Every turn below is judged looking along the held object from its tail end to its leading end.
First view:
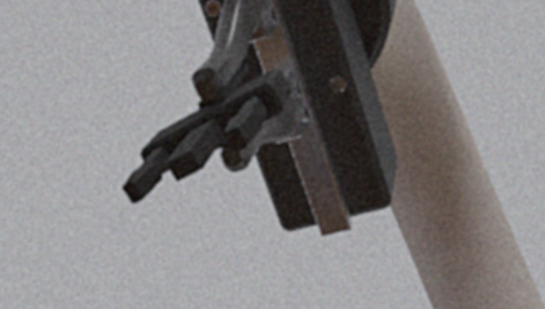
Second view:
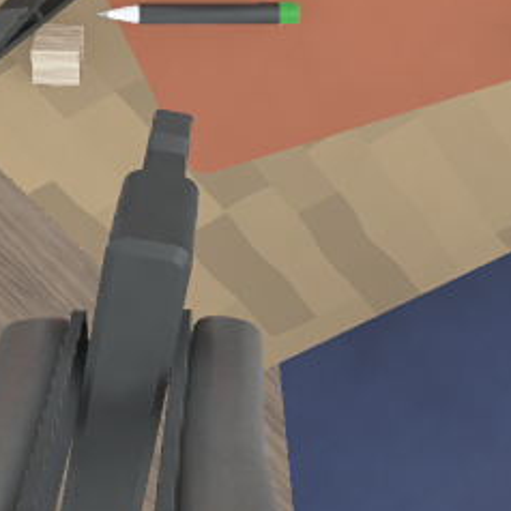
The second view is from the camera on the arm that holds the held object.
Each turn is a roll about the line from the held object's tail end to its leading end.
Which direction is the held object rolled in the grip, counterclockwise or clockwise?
Clockwise

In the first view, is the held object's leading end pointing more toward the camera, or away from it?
Toward

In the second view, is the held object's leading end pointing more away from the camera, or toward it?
Away
